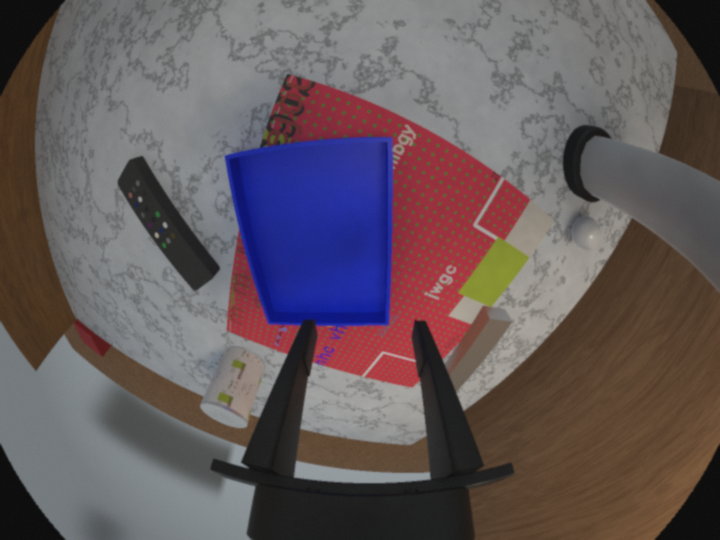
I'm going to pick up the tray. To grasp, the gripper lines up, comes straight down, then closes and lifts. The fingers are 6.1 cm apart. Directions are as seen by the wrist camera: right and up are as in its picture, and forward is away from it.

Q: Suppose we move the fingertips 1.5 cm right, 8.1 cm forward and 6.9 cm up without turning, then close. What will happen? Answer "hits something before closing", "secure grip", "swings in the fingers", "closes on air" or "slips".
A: secure grip
